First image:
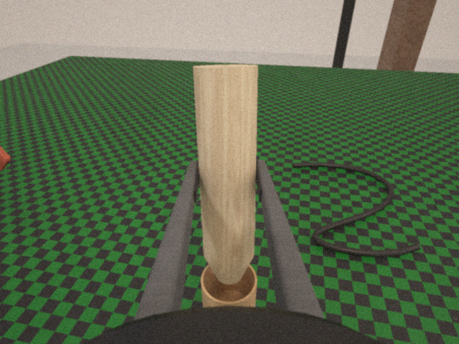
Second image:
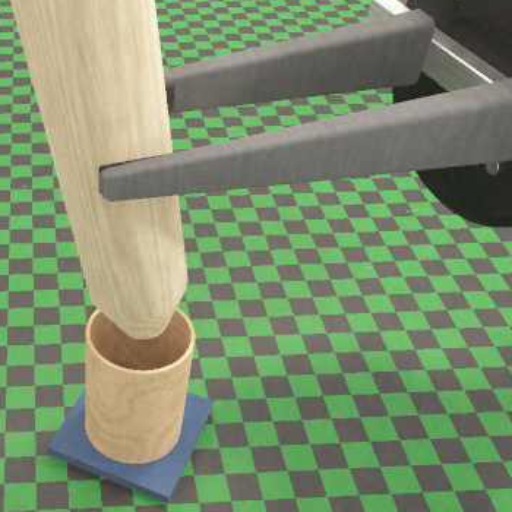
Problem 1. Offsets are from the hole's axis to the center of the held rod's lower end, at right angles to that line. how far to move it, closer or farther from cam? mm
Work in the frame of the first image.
farther, 1 mm
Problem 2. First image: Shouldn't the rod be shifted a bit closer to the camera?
No
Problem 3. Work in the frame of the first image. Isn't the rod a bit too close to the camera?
Yes
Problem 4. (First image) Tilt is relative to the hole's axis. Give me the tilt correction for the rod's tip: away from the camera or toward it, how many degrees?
Away from the camera, 12°
